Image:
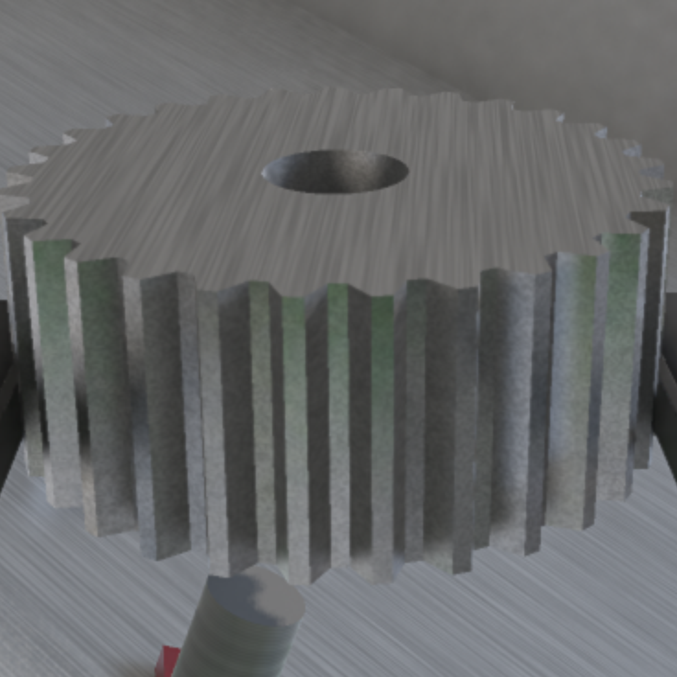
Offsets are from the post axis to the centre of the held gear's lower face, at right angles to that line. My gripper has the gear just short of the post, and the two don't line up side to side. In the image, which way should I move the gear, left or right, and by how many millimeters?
Left, 1.0 mm
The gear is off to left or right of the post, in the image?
Right
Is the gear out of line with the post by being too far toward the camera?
No
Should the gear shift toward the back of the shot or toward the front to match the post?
Toward the front
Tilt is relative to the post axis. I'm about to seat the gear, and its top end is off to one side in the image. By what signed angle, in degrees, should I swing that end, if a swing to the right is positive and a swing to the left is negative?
19.3°
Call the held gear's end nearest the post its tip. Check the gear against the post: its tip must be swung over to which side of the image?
Left
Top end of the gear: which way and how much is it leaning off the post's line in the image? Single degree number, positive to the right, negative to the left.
-19.3°
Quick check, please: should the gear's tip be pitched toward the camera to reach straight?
Yes
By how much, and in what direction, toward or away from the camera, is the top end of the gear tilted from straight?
4.3° toward the camera
